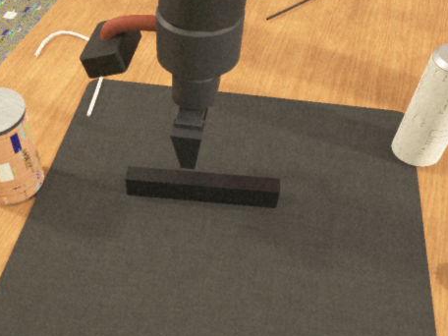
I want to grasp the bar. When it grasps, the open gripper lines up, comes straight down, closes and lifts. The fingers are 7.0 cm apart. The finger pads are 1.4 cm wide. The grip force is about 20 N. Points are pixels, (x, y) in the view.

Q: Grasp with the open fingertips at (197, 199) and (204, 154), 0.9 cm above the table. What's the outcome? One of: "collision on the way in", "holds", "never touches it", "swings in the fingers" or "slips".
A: holds
